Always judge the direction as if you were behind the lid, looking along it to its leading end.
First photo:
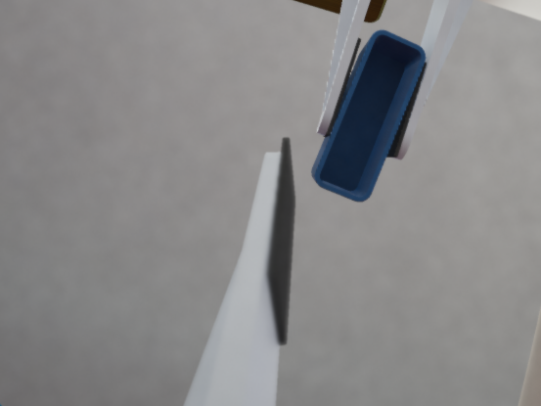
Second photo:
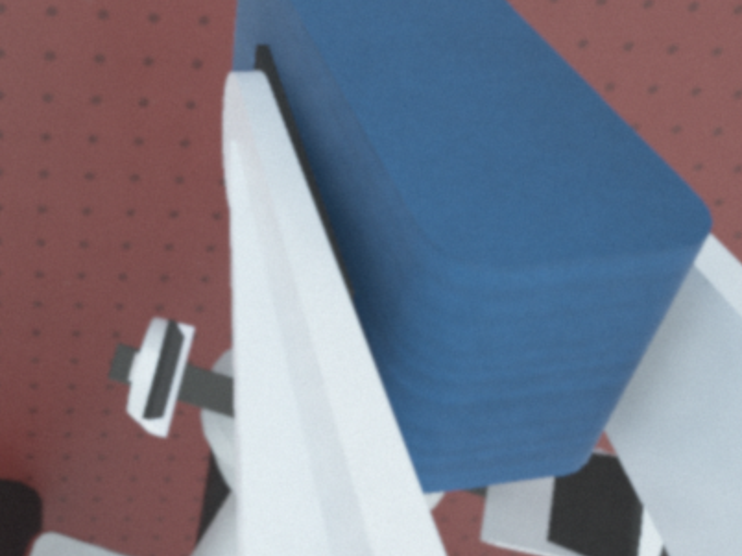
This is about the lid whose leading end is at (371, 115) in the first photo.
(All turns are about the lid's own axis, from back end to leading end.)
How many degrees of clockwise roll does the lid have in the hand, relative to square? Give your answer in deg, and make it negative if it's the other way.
-4
